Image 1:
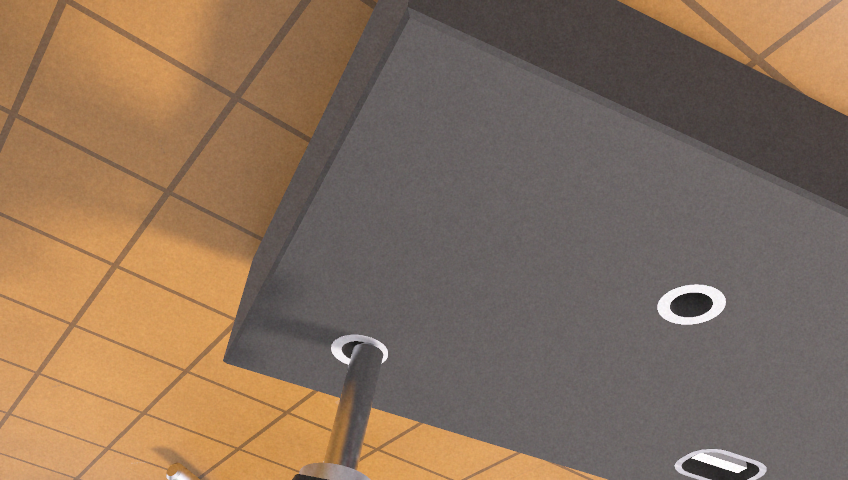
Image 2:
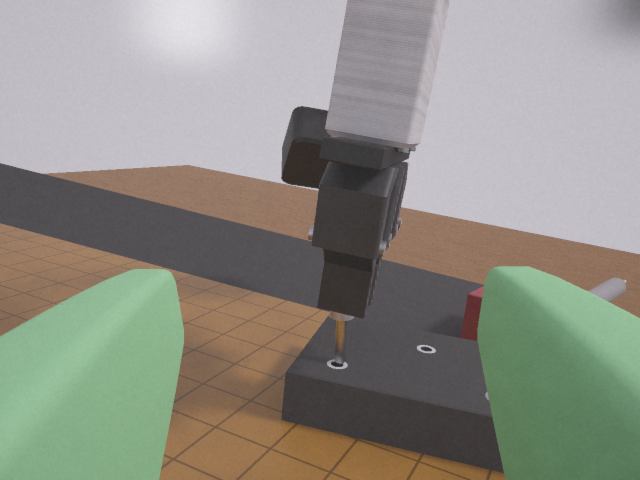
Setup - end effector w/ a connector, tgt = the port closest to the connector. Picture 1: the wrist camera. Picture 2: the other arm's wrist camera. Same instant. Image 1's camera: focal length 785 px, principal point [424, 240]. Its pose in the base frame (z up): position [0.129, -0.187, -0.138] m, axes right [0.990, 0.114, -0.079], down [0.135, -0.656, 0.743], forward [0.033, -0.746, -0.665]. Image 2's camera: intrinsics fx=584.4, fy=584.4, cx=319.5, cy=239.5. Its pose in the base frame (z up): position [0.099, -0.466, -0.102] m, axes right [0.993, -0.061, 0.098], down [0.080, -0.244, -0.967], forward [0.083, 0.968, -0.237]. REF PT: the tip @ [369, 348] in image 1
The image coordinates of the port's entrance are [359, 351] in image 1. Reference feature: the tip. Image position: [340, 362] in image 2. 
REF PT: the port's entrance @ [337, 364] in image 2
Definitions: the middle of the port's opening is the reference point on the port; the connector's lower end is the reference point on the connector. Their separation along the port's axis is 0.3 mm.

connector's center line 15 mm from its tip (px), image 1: [342, 456]
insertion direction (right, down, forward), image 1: [0.08, -0.74, 0.67]
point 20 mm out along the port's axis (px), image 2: [343, 312]
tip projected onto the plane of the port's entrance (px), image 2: [340, 362]
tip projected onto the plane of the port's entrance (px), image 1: [369, 347]

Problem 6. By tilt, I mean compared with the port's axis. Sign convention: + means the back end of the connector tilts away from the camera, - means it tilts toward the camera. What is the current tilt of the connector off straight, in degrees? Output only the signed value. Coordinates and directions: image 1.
+1.6

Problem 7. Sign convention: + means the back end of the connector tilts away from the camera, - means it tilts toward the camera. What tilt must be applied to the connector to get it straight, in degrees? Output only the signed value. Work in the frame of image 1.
-1.6

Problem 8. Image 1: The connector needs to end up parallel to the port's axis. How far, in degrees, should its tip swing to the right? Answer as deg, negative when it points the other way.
-4.5

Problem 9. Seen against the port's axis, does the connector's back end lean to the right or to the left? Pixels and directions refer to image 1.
left

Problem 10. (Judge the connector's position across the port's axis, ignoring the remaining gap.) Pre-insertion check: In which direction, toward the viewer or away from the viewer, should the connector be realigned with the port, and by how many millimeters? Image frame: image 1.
Away from the viewer, 1.3 mm

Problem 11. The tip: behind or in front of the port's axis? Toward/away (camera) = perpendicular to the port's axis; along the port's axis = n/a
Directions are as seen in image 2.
behind

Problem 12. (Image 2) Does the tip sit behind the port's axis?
yes
